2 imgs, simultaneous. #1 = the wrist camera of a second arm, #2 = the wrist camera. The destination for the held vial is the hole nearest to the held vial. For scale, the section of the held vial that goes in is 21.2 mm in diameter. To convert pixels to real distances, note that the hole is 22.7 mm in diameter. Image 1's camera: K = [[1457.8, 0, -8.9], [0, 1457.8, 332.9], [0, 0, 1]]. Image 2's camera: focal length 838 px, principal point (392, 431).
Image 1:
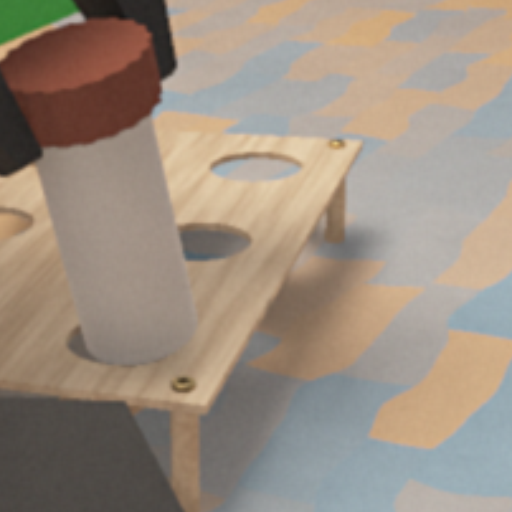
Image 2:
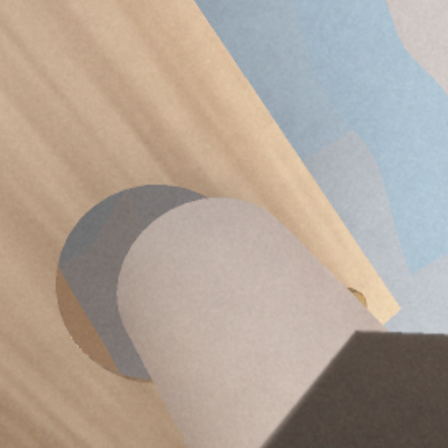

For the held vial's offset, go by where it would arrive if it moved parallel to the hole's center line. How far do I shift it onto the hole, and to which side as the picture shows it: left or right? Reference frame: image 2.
4.9 mm to the left
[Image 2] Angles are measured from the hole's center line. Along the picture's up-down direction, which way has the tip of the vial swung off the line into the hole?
Upward
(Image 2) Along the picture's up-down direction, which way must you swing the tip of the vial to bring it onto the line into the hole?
Downward
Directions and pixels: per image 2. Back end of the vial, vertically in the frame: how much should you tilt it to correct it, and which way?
13.8°, up
